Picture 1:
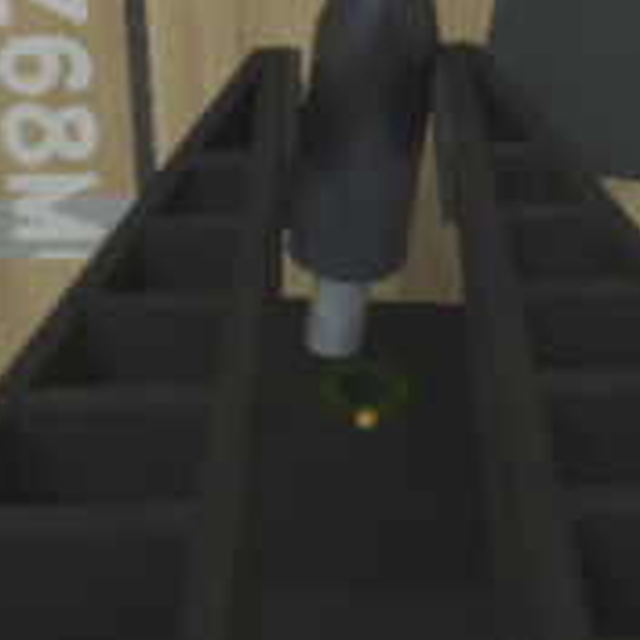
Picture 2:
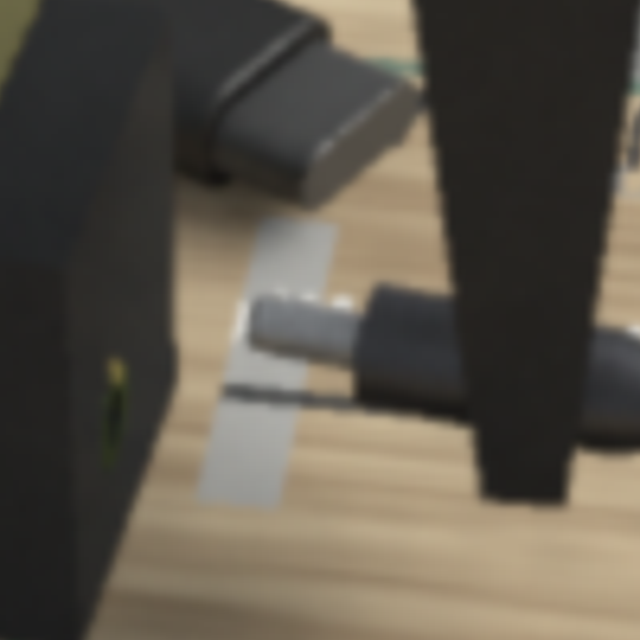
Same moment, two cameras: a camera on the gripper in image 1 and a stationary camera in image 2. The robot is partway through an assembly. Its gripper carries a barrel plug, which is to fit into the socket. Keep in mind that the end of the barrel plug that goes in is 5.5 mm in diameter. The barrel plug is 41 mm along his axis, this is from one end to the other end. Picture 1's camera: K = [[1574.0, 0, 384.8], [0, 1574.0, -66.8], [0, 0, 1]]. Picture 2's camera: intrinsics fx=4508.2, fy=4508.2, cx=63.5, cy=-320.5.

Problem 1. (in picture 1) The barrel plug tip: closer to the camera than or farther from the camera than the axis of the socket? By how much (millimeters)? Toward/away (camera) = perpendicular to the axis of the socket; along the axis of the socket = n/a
10.6 mm closer
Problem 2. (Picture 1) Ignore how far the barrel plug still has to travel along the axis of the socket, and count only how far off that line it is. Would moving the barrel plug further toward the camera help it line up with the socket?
No
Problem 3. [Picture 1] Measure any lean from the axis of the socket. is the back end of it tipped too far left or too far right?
right
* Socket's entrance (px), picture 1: (365, 387)
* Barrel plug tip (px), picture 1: (332, 347)
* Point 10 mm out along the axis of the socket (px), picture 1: (371, 307)
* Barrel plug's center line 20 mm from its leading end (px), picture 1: (358, 167)
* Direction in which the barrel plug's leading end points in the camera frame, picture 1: [-0.13, 0.93, 0.34]
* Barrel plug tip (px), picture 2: (252, 321)
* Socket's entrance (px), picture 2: (114, 417)
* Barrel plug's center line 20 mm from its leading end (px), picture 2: (465, 363)
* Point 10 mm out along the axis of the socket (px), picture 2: (220, 433)
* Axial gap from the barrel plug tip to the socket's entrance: 12.1 mm
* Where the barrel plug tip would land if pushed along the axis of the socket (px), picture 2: (123, 301)
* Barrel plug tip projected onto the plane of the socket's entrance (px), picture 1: (325, 448)
